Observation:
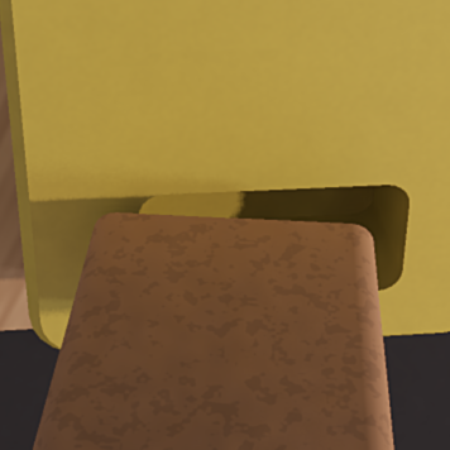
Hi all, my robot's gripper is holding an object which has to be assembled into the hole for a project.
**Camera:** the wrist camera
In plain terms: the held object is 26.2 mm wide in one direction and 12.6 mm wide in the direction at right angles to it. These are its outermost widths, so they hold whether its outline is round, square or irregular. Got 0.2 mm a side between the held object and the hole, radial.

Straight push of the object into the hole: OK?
Not yet. Swing the object's back end 9 degrees right, pivoting on its tip. Move the object 4.4 mm right and 0.8 mm away from the camera. Then push it straight in.
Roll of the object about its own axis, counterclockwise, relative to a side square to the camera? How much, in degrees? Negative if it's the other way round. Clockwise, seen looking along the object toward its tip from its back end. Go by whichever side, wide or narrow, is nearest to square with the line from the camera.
3
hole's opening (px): (274, 244)
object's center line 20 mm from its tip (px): (219, 422)
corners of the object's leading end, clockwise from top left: (106, 214), (361, 227), (353, 313), (110, 300)
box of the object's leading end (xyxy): [106, 214, 361, 313]
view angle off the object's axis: 38 degrees
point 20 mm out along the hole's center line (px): (306, 389)
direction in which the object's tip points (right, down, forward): [0.06, -0.47, 0.88]
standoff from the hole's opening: 3.0 mm
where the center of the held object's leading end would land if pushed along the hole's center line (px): (229, 246)
